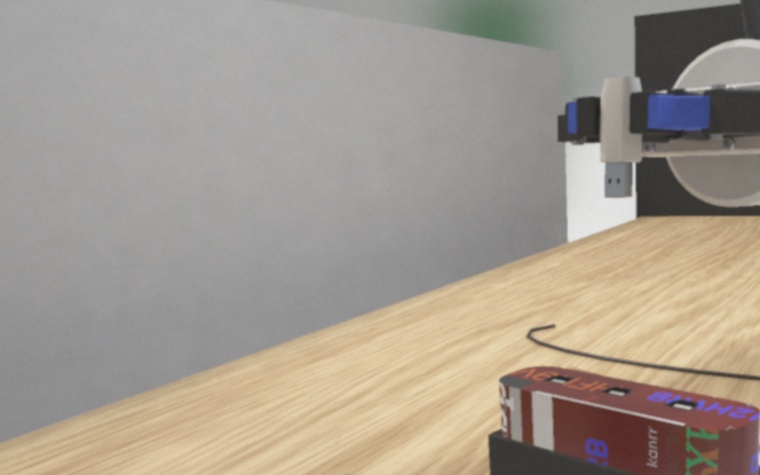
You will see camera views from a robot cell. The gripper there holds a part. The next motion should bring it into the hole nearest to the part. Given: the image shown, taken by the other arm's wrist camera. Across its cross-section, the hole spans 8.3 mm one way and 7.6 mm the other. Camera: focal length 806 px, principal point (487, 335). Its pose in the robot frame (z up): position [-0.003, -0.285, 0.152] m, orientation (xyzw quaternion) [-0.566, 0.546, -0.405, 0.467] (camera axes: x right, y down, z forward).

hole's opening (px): (617, 391)
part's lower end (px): (619, 197)
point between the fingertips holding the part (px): (611, 114)
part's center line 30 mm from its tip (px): (621, 108)
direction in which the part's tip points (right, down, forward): [0.01, 0.98, 0.19]
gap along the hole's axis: 70.2 mm
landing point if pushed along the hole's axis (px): (622, 389)
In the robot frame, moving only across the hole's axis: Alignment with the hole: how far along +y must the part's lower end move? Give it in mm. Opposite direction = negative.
1.8
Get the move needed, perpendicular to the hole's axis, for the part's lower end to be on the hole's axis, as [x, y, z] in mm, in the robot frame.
[-2.0, 1.8, 0.0]
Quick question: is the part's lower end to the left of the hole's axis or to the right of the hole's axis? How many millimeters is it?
right, 1.6 mm
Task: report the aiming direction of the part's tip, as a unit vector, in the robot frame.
[-0.05, 0.03, -1.00]
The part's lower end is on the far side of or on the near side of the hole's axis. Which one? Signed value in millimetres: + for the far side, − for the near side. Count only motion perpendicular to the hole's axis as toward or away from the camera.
2.1
